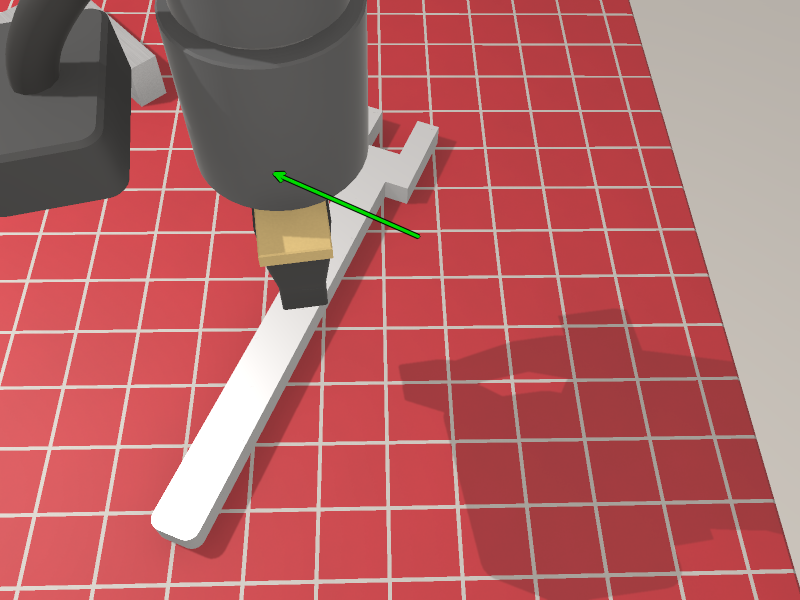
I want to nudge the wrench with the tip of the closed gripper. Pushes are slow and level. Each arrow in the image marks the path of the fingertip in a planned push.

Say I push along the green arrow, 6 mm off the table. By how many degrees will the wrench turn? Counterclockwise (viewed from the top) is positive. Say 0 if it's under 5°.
28
